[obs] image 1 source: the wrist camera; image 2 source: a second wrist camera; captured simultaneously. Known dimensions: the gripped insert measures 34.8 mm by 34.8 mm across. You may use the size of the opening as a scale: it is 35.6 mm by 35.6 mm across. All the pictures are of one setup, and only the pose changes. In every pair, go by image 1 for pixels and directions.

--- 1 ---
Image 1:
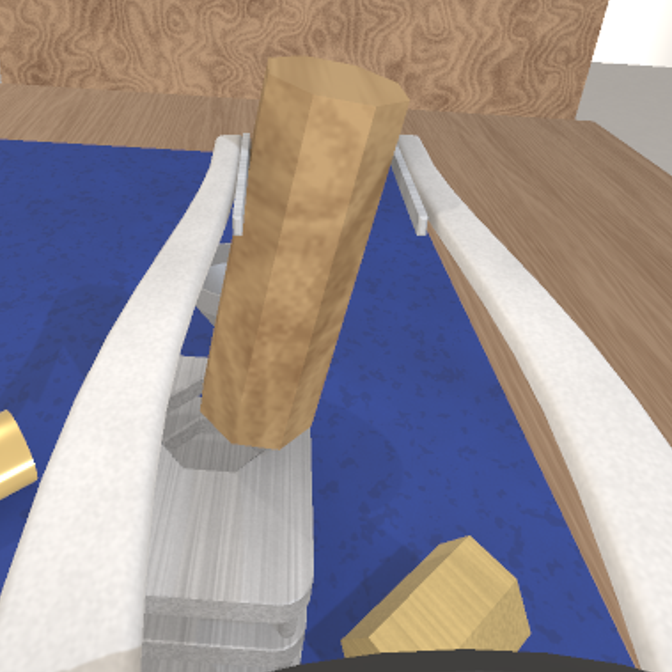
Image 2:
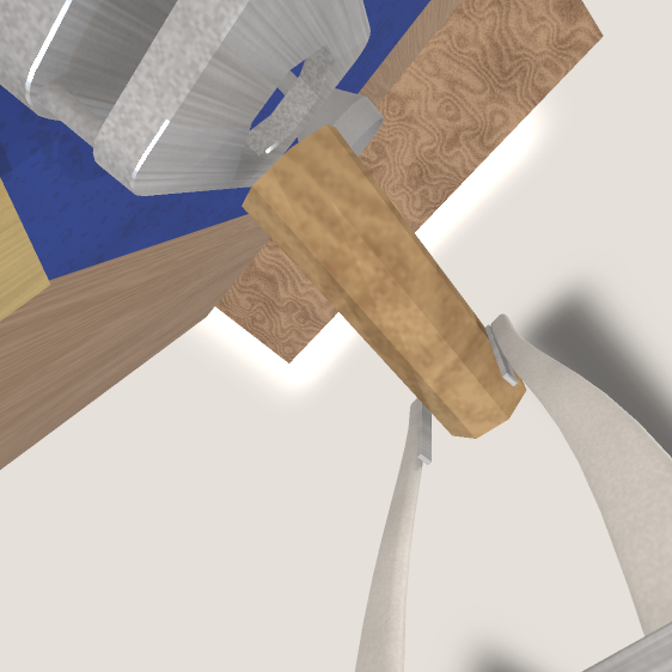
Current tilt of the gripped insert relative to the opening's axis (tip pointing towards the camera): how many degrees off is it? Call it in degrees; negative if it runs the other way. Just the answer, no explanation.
0

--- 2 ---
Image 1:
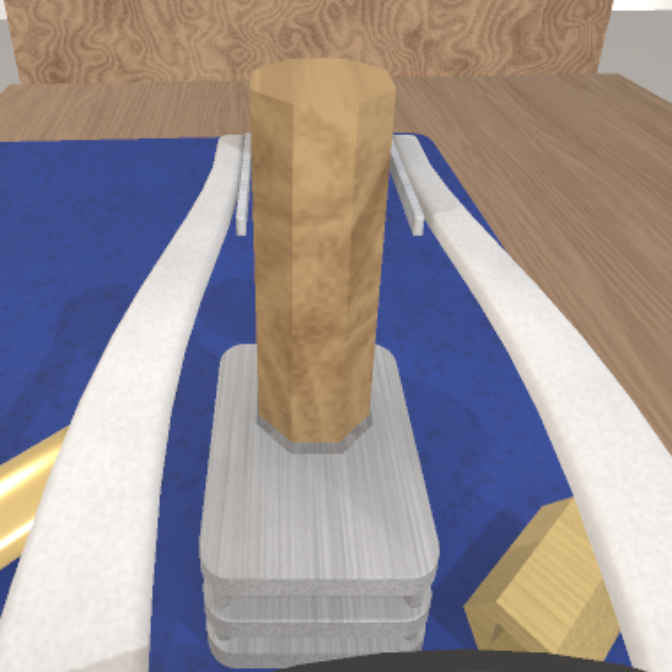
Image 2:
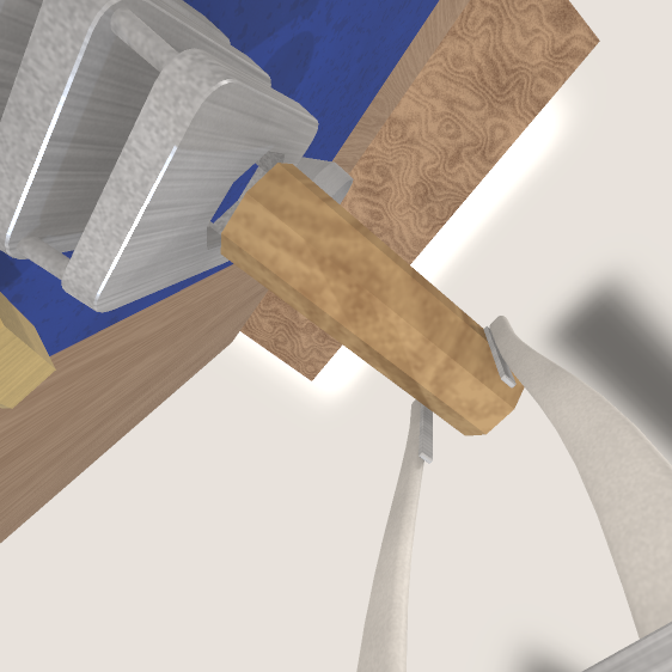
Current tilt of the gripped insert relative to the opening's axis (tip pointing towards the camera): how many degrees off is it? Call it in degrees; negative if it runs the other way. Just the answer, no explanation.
0

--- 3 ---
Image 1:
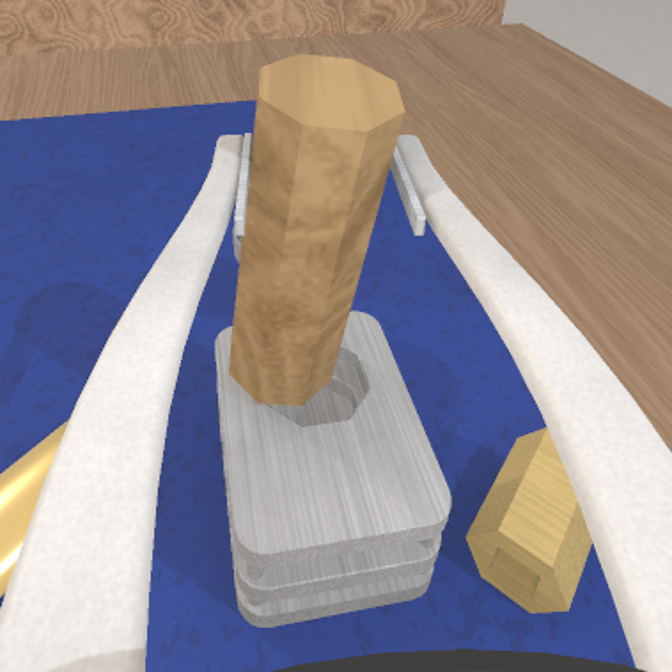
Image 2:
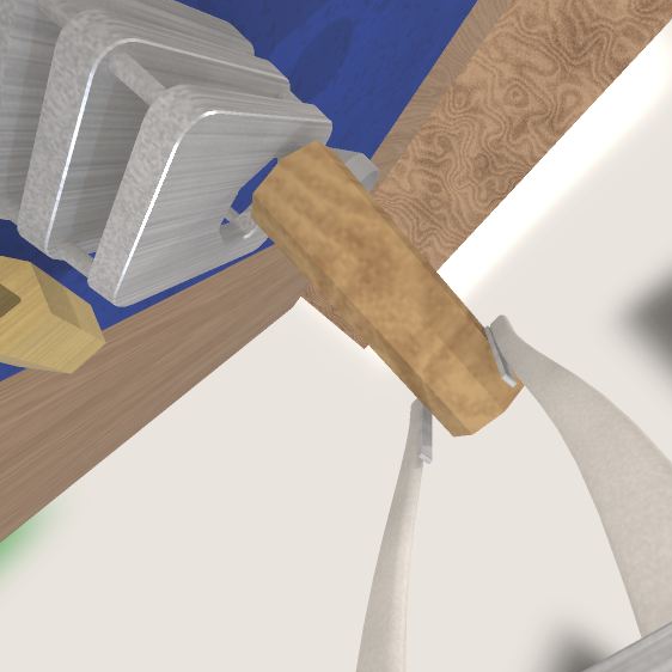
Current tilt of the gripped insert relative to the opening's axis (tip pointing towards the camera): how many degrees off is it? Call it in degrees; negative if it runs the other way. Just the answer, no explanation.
-5
